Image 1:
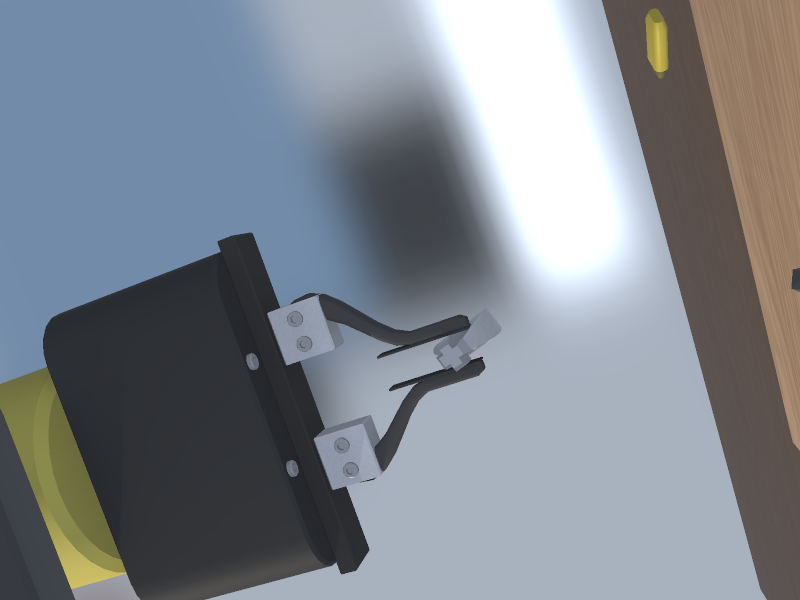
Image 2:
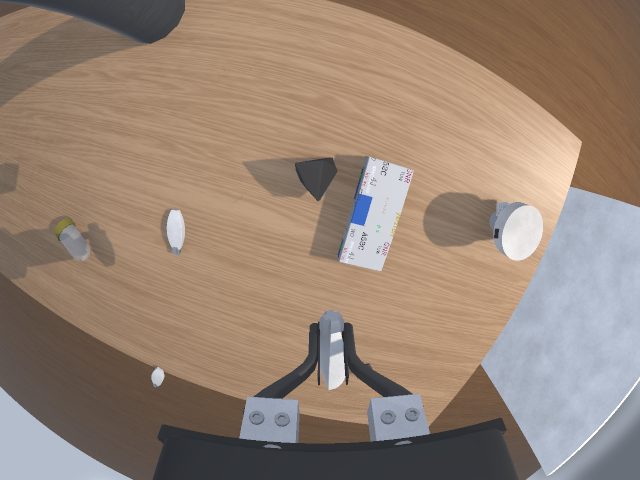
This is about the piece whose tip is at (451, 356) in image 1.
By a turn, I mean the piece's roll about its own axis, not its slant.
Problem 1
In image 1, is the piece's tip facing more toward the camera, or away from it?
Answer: toward
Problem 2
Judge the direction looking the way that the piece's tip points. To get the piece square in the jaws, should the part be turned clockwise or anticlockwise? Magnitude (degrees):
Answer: 17.9° anticlockwise
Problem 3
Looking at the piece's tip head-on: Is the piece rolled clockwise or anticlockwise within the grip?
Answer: anticlockwise
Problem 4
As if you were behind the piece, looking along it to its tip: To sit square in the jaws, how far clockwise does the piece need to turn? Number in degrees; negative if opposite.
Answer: -17.9
